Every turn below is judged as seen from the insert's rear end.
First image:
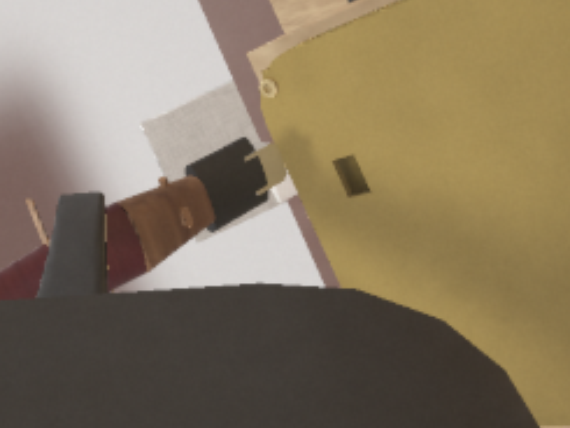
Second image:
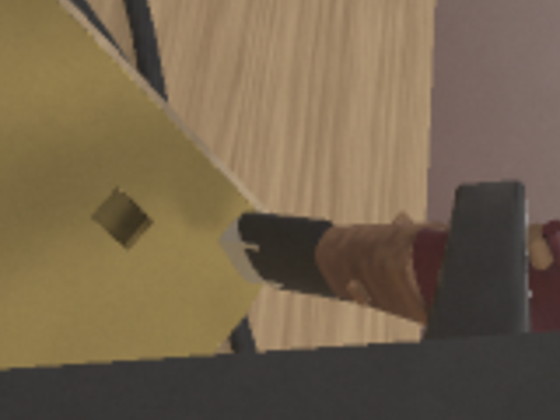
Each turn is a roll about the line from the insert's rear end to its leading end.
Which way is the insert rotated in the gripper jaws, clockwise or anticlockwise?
Anticlockwise
